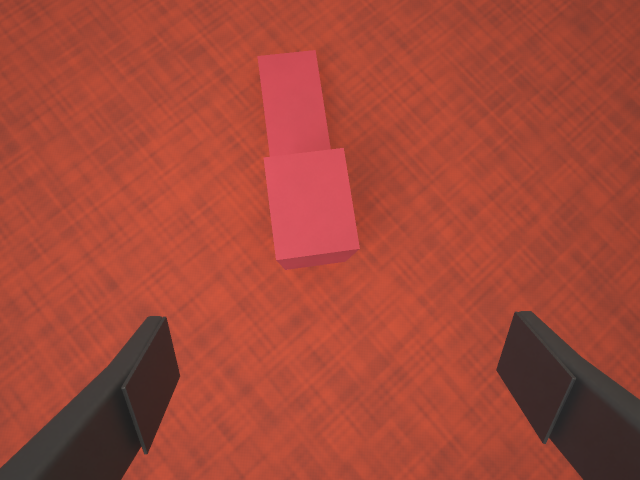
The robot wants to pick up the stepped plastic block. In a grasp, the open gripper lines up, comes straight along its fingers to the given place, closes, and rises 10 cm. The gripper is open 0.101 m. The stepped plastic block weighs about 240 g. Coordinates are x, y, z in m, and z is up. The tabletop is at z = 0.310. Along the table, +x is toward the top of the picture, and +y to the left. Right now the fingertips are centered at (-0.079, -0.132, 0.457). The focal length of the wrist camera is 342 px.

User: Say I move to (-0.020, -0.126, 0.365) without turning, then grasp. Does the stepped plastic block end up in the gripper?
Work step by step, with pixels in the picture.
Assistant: Open fingertips: (231, 219) and (401, 219)
Their height above the table: 0.055 m
Way in: clear.
The fingers overlap it by 0.029 m from their tips.
Width at the pads: 0.049 m
Once gripped, the pads press on it head-on.
Weight: about 240 g
Center of mass: (305, 187)
The pads can hold that.
Answer: Yes.
